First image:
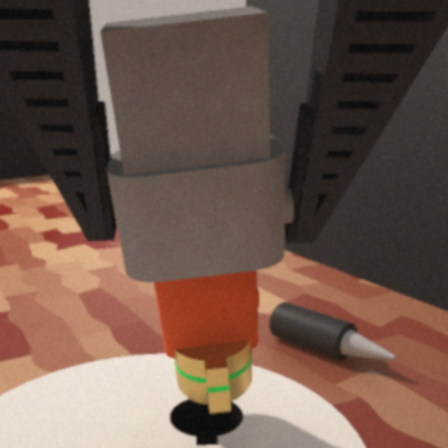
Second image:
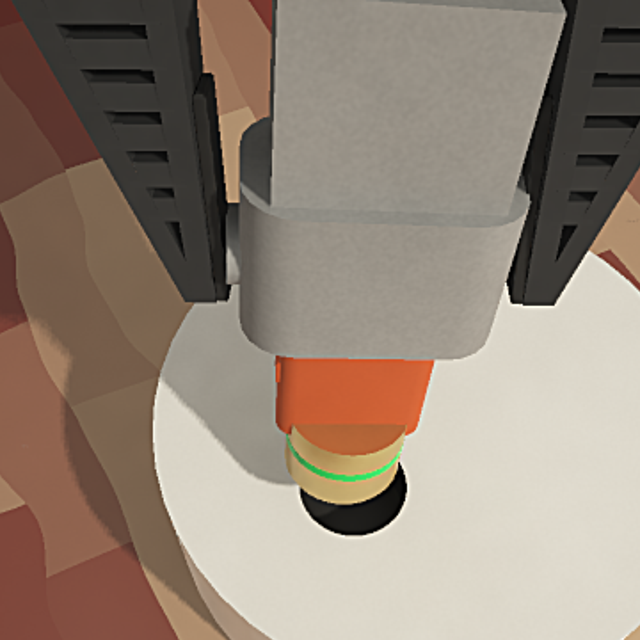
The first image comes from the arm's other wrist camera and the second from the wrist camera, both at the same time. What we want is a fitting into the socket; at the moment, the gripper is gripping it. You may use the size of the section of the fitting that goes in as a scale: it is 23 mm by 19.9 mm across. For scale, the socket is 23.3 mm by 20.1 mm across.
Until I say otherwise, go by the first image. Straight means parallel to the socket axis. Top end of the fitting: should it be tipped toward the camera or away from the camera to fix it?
away

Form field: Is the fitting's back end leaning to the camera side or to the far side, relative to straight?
The back end leans 10° to the camera side.

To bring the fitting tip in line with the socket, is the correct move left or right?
Left

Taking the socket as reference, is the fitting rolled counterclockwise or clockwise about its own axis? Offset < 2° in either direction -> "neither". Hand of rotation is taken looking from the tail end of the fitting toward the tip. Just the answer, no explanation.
Counterclockwise
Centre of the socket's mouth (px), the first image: [206, 415]
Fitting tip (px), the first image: [214, 380]
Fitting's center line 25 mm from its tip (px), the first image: [207, 299]
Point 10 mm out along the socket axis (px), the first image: [205, 383]
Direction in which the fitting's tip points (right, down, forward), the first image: [0.09, 0.83, 0.55]
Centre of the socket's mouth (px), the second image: [353, 485]
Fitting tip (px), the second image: [341, 459]
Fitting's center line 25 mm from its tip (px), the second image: [355, 361]
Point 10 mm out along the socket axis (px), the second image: [355, 461]
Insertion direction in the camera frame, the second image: [-0.04, 0.48, 0.88]
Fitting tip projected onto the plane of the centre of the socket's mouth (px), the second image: [339, 485]
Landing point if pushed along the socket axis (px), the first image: [215, 415]

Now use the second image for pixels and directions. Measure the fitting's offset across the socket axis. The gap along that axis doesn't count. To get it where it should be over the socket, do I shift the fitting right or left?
right

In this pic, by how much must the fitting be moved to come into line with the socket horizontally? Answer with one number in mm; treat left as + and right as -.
-2.5 mm
